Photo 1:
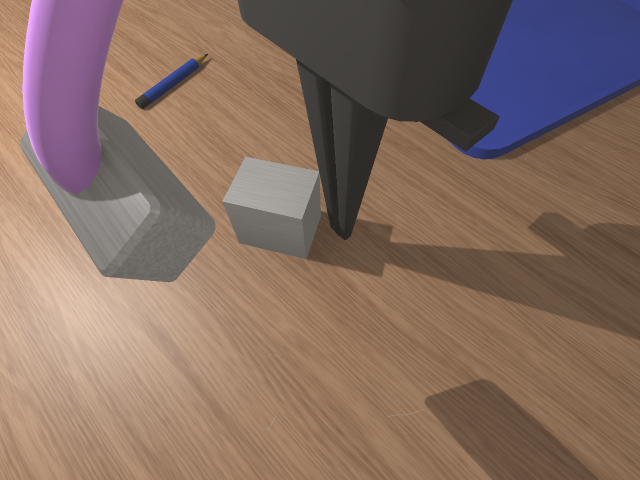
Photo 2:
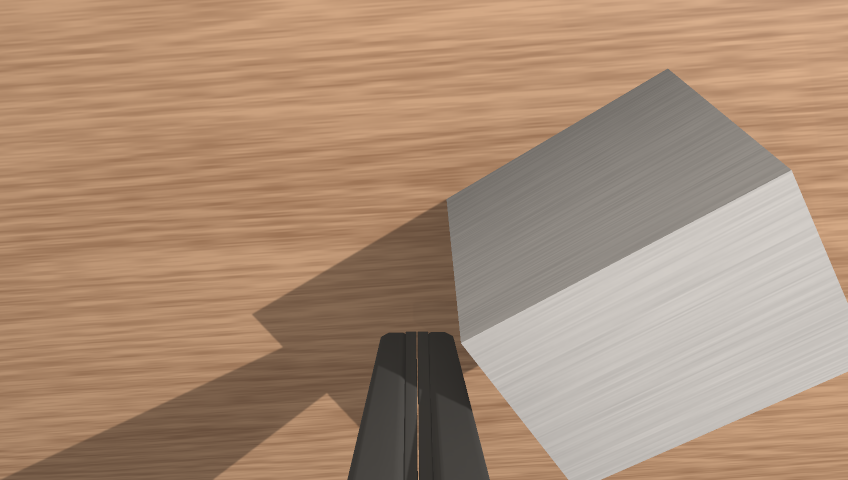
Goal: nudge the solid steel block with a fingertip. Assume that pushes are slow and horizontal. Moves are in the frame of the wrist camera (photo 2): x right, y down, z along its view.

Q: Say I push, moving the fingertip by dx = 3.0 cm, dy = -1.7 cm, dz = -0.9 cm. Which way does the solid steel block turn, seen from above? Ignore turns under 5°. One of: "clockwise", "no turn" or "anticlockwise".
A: no turn

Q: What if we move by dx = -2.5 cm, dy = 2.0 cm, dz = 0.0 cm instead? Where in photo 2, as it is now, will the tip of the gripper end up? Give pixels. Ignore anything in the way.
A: (291, 440)

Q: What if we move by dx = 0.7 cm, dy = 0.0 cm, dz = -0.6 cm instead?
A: (453, 344)
